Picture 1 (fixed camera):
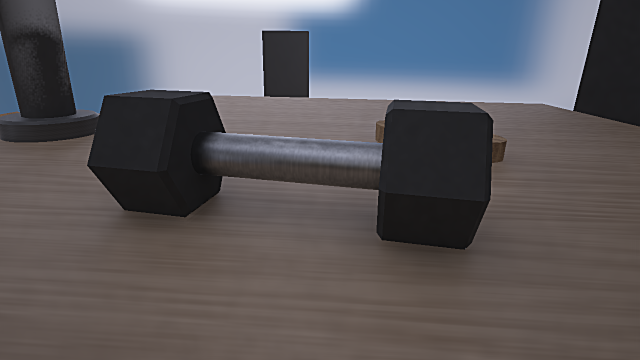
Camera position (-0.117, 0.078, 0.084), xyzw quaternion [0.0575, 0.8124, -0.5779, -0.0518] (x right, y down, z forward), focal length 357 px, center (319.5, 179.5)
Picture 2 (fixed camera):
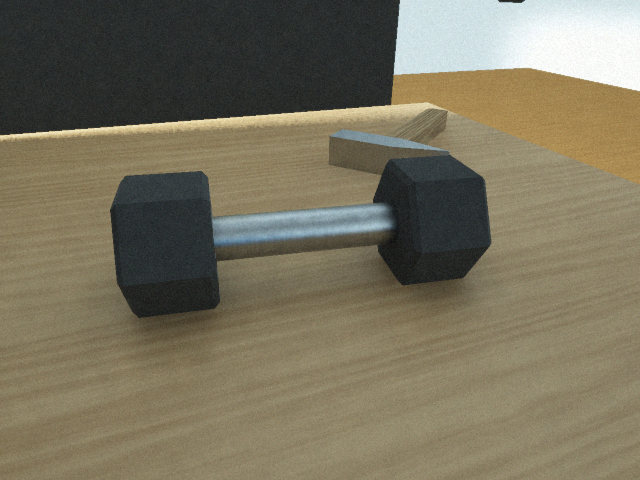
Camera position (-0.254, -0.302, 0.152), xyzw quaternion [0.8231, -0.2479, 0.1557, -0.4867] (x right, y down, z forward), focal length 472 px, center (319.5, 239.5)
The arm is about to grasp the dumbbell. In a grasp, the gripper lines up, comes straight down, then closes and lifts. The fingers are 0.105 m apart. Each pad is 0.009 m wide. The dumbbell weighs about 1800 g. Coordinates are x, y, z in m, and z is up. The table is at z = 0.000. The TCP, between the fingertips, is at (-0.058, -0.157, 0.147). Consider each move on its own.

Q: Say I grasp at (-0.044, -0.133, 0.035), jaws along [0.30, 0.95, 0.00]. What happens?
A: It slips out of the fingers as they lift.

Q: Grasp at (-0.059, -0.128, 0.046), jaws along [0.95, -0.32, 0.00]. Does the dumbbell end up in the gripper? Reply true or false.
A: false
